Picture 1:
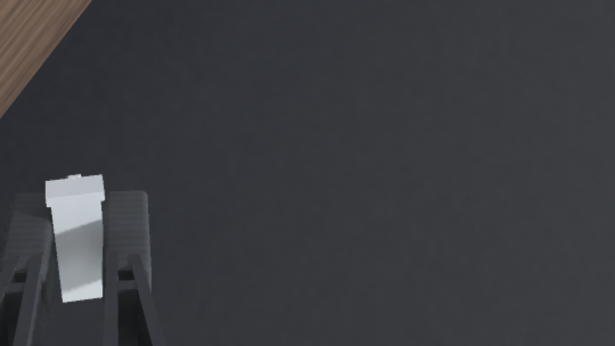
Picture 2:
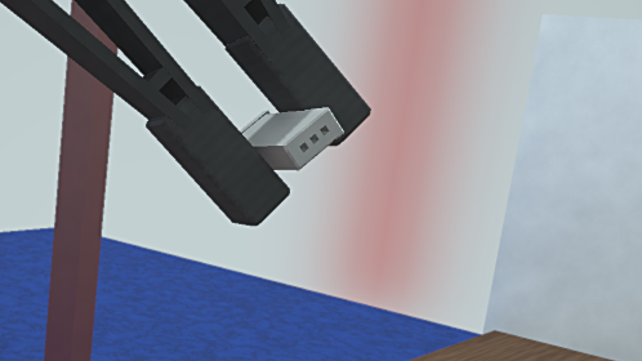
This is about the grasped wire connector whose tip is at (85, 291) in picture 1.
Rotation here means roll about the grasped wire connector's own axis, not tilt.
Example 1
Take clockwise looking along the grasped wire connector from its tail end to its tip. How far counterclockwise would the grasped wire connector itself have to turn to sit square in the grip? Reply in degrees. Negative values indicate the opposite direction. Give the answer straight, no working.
-6
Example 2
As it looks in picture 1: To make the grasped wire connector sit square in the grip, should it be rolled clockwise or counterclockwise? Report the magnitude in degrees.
6 degrees clockwise
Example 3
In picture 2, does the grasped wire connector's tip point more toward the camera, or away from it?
toward
